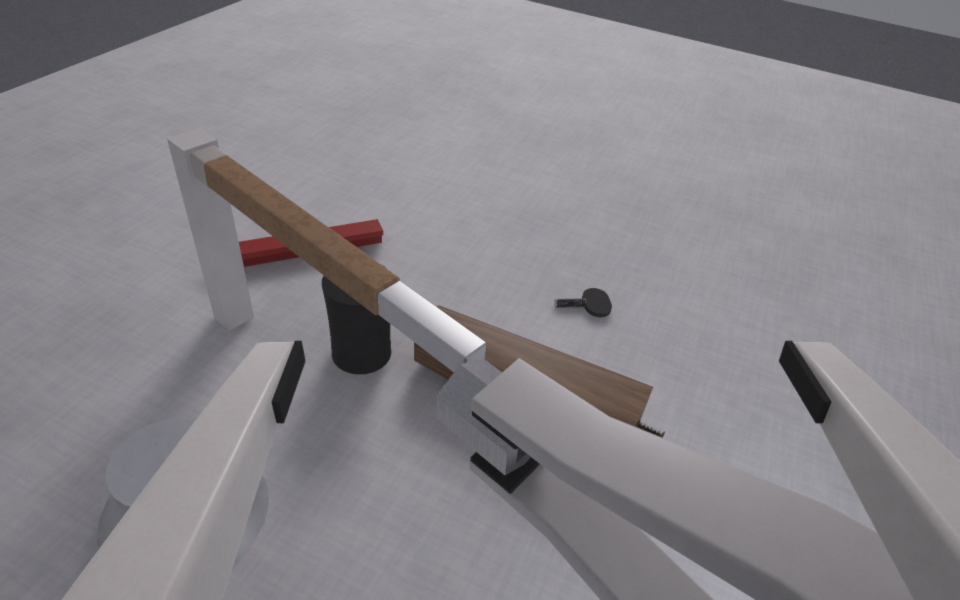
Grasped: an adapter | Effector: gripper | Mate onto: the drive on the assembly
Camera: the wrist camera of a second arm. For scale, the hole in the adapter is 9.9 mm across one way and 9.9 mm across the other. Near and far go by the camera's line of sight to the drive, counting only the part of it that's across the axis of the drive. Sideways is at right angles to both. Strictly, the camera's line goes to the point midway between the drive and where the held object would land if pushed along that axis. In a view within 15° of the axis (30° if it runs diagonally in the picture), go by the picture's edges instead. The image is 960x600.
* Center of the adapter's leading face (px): x=459, y=388
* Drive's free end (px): x=475, y=361
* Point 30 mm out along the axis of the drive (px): x=556, y=421
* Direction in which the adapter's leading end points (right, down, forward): [-0.73, -0.50, 0.46]
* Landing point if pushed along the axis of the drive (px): x=451, y=381
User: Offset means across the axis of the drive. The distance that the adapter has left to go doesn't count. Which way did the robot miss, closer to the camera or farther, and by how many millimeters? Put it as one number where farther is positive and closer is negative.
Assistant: -5 mm
